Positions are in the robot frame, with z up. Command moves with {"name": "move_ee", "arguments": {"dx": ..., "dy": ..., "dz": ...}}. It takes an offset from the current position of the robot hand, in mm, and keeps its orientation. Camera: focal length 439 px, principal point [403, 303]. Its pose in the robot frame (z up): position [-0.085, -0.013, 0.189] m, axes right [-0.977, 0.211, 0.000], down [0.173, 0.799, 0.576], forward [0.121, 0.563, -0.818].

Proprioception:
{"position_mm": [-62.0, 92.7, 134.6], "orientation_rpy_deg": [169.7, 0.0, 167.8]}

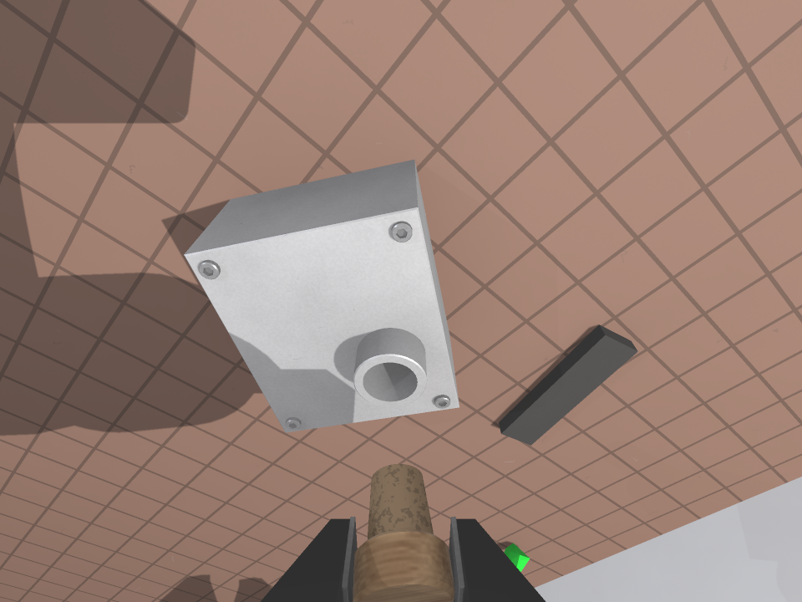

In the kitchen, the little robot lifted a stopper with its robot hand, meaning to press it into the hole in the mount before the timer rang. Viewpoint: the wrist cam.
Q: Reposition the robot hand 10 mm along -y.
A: {"name": "move_ee", "arguments": {"dx": 0.0, "dy": -10.0, "dz": 0.0}}
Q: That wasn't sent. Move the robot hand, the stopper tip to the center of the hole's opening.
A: {"name": "move_ee", "arguments": {"dx": -0.4, "dy": -12.7, "dz": -24.4}}
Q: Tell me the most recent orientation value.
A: [169.7, 0.0, 167.8]
